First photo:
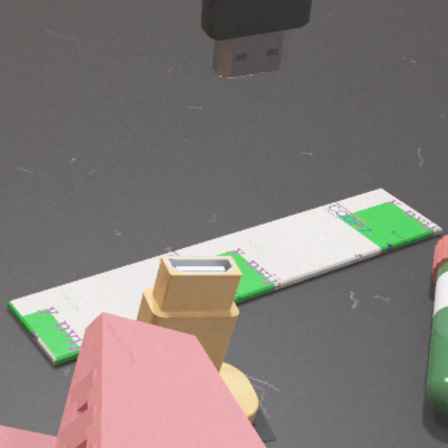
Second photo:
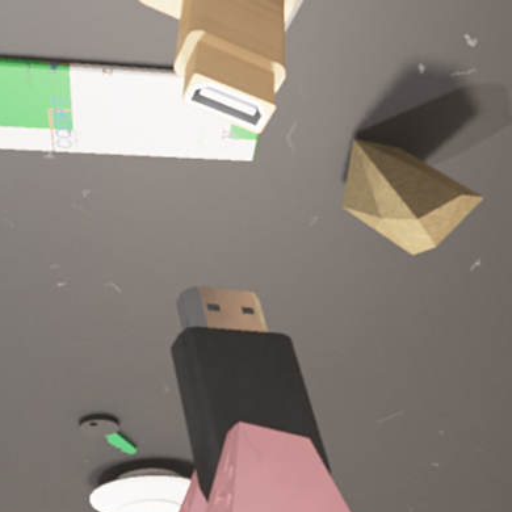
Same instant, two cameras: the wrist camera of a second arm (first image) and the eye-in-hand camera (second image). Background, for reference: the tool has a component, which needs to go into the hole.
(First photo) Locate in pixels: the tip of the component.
(251, 69)
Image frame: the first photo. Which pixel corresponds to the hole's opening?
(201, 265)
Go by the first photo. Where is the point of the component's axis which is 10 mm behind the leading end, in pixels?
(255, 20)
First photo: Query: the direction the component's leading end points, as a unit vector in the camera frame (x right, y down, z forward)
[0.05, 0.72, 0.69]
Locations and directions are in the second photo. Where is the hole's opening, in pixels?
(228, 104)
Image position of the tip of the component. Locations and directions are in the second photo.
(220, 296)
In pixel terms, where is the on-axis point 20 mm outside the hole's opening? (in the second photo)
(224, 179)
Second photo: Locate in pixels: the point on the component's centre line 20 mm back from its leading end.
(246, 401)
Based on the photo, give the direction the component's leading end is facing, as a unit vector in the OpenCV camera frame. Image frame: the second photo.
[-0.22, -0.85, 0.47]
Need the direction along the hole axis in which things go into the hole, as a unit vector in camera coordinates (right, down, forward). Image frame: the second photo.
[0.02, -0.86, 0.51]
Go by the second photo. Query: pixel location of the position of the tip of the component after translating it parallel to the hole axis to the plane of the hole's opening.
(229, 111)
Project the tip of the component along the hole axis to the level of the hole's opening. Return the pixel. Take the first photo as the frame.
(196, 261)
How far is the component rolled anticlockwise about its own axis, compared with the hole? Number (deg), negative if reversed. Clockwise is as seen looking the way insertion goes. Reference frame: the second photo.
0
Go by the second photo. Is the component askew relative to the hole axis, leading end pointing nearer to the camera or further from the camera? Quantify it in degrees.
Nearer, 1°
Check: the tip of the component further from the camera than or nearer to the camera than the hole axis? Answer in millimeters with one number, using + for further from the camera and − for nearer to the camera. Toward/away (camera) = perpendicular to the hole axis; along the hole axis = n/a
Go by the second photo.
1.7
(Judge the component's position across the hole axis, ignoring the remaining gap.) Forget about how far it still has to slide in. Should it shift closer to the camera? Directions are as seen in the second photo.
Yes
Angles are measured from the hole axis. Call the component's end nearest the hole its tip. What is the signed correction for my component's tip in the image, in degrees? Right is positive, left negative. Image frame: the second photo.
14°
